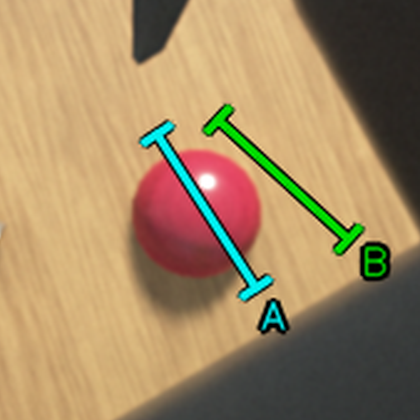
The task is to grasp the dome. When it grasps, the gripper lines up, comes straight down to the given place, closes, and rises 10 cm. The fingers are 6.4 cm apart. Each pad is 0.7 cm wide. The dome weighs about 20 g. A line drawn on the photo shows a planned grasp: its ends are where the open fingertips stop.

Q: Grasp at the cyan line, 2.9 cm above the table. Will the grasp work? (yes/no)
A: no
